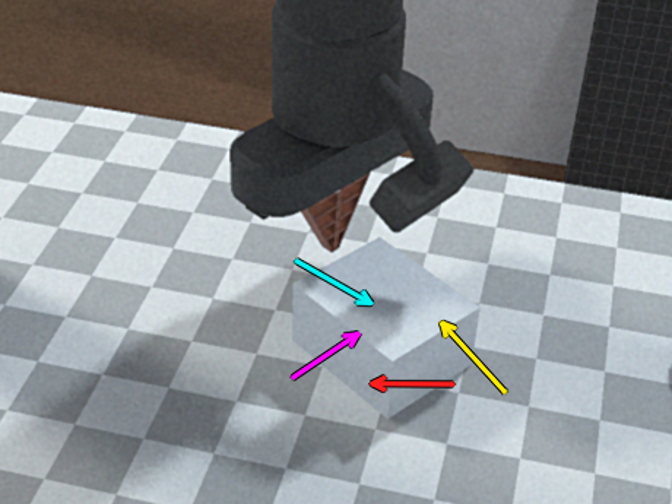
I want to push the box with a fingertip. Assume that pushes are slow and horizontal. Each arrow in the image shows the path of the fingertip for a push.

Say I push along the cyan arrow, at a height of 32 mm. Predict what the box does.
It slides along with almost no turn.

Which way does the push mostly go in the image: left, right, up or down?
right
